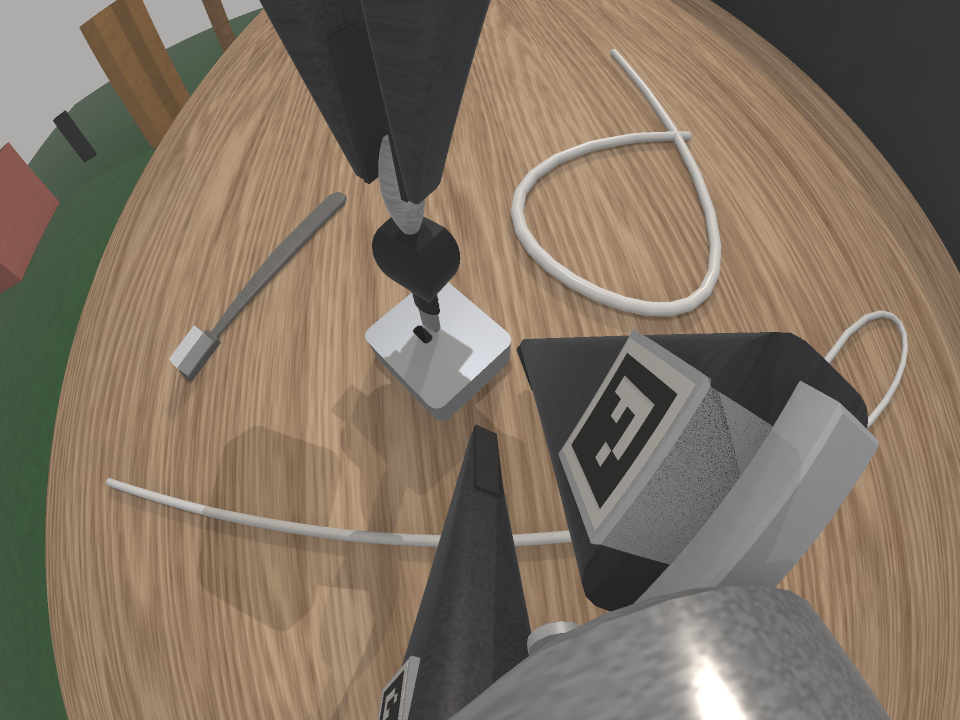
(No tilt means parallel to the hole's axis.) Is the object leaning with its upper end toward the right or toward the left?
Its upper end is leaning toward the right.
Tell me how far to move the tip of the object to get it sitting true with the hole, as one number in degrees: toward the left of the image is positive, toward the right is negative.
-2°
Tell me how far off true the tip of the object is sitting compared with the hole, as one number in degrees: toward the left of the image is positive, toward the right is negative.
2°
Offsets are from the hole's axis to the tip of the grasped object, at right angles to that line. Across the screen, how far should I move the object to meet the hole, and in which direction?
4 mm to the left
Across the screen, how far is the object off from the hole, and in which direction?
4 mm to the right
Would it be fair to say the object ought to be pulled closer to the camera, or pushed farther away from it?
pulled
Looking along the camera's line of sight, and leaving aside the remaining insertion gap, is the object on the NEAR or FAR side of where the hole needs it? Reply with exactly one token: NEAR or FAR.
FAR
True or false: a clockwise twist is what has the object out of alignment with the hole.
False
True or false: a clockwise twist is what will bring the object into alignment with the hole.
True
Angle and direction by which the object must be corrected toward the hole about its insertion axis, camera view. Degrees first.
10° clockwise
